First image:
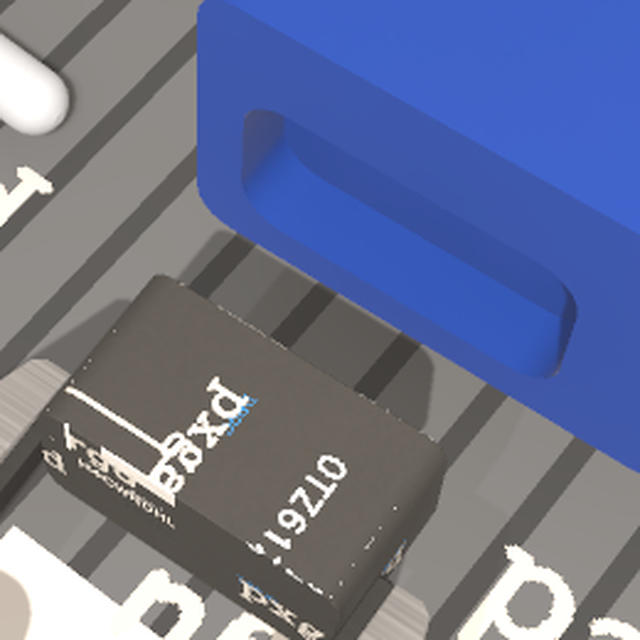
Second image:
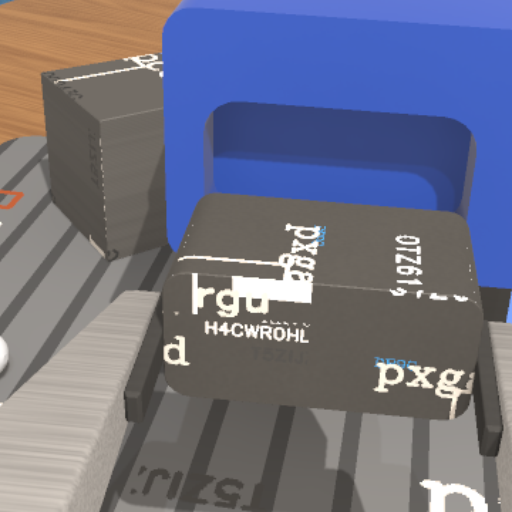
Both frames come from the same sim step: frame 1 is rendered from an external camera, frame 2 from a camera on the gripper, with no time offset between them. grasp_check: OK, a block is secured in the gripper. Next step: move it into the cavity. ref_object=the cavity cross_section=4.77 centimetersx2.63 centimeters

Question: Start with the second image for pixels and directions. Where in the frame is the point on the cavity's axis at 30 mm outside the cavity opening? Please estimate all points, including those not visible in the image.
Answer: (326, 267)
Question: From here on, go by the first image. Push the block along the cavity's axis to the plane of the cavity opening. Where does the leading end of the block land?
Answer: (399, 256)
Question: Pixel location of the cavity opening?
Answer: (400, 245)
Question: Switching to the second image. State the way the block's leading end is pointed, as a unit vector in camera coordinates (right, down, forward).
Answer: [0.09, -0.45, 0.89]
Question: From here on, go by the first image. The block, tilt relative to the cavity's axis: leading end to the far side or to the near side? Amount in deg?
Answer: 0°
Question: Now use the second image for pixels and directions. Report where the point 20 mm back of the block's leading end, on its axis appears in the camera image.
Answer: (319, 336)
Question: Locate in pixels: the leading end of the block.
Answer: (328, 259)
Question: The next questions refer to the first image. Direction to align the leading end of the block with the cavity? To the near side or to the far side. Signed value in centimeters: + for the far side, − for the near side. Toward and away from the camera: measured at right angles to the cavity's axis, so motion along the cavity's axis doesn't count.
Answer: -0.25
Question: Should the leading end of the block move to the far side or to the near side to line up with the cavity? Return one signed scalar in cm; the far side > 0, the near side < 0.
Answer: -0.25
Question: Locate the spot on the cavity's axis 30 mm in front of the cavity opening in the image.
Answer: (263, 423)
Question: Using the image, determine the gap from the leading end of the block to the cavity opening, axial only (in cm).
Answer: 2.35 cm
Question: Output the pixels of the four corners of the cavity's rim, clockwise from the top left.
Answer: (244, 92), (585, 290), (552, 393), (240, 206)
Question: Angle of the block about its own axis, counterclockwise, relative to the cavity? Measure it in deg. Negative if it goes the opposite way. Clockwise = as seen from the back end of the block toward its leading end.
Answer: 0
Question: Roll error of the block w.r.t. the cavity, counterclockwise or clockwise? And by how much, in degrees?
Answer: 0°
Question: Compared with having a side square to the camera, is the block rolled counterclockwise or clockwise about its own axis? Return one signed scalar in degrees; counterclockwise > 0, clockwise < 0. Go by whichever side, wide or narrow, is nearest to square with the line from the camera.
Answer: 14
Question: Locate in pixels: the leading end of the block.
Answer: (294, 394)
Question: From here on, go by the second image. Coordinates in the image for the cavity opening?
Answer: (336, 177)
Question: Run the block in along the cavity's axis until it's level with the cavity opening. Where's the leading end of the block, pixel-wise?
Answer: (336, 190)
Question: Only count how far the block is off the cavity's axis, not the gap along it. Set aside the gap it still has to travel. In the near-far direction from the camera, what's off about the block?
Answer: It's too far from the camera.
